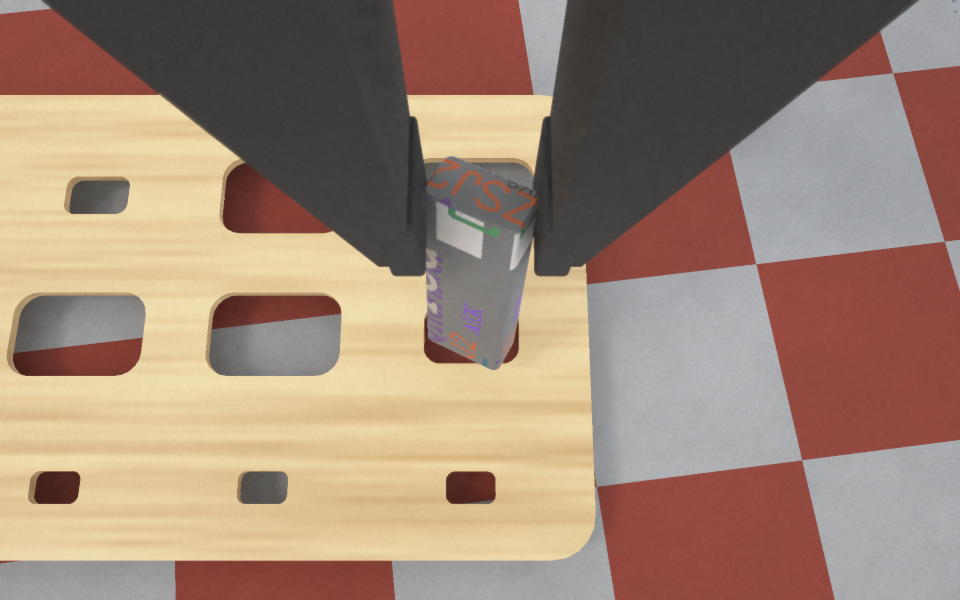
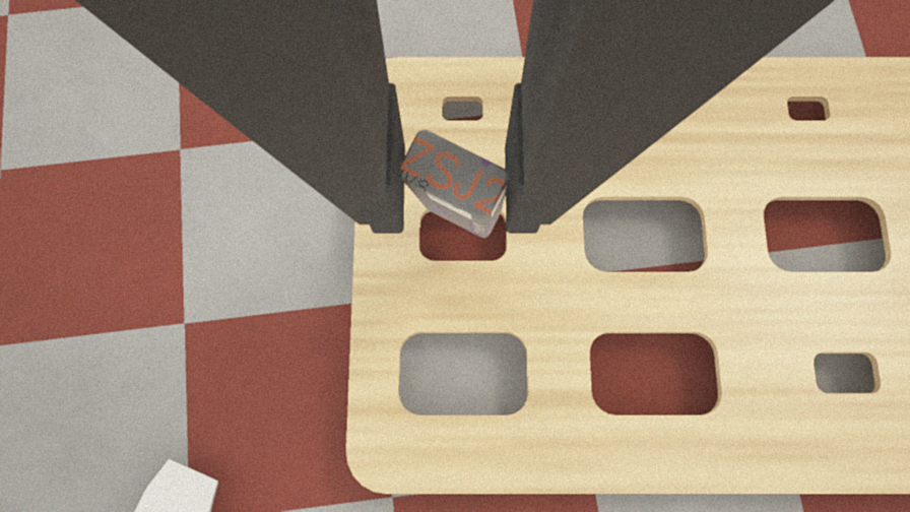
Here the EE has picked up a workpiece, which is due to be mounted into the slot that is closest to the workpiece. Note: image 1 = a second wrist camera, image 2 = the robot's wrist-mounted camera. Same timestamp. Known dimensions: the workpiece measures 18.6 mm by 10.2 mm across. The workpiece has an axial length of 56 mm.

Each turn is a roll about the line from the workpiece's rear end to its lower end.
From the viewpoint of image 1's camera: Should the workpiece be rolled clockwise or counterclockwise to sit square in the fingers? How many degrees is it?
27.2 deg counterclockwise
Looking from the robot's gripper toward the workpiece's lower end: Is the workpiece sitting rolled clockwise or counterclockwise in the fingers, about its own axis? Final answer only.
clockwise
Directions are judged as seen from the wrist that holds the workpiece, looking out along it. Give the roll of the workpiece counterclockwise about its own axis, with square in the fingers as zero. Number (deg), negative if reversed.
-27.2
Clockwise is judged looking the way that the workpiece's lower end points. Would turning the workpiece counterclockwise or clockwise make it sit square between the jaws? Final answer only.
counterclockwise
